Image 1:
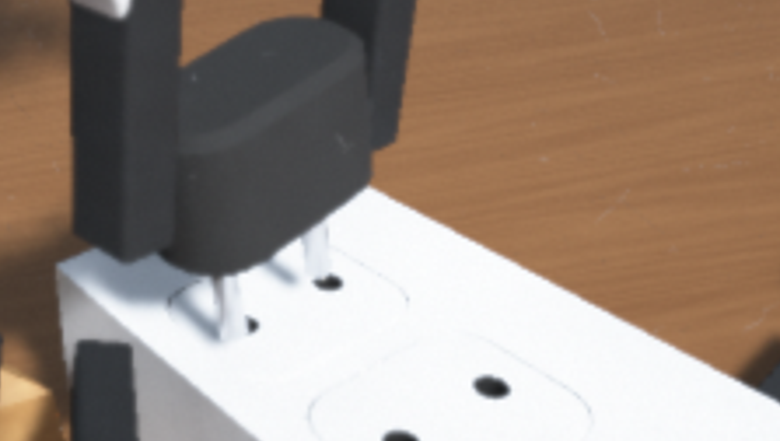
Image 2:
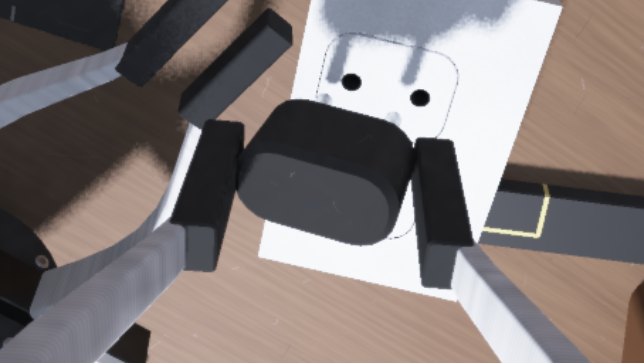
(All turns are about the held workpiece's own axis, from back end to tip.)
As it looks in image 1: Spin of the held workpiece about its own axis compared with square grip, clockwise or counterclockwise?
clockwise
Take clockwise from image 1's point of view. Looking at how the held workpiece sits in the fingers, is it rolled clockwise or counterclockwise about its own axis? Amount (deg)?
clockwise, 4°
